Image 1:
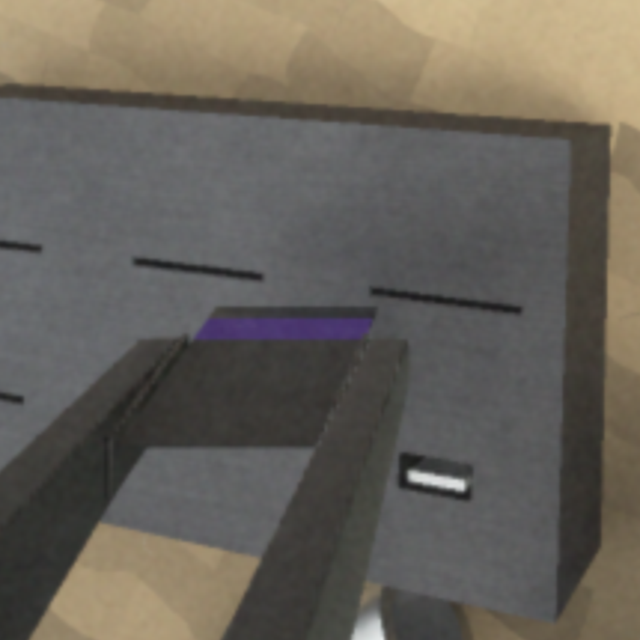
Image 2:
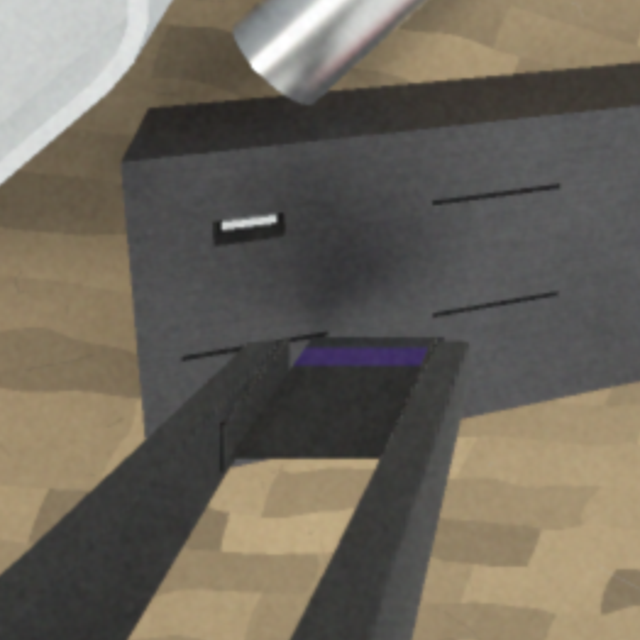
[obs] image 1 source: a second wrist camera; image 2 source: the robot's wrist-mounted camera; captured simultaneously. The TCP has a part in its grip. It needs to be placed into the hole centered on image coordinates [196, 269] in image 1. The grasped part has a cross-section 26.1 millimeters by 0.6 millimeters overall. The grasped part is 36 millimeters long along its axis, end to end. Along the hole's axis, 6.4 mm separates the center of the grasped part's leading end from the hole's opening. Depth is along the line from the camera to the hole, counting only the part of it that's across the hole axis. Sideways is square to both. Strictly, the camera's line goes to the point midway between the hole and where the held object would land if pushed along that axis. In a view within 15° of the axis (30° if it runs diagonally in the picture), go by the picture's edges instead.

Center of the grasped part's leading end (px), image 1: (297, 308)
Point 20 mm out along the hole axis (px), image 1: (113, 299)
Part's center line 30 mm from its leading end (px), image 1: (234, 419)
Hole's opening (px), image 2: (496, 305)
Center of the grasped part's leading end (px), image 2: (378, 338)
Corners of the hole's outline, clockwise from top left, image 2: (433, 313), (557, 292), (557, 296), (433, 318)
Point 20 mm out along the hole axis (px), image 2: (514, 372)
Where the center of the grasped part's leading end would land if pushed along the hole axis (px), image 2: (377, 317)
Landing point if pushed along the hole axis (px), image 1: (318, 297)
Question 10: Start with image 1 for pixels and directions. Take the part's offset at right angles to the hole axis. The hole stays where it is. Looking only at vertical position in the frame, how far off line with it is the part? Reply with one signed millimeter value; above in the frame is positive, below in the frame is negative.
-12.0 mm
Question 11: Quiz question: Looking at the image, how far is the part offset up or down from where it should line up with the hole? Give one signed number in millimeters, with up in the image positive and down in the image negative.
-12.0 mm
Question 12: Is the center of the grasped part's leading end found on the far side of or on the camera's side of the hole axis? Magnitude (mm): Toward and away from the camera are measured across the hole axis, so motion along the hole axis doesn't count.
Camera's side, 21.6 mm
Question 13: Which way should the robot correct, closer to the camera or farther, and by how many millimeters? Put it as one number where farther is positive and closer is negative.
+21.6 mm
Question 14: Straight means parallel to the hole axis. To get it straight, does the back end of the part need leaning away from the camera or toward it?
Away from the camera
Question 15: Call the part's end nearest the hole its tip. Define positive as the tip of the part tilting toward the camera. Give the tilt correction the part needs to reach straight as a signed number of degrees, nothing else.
12
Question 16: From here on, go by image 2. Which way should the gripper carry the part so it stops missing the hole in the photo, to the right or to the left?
It should carry it to the right.
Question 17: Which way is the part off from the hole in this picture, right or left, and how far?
Left, 24.2 mm
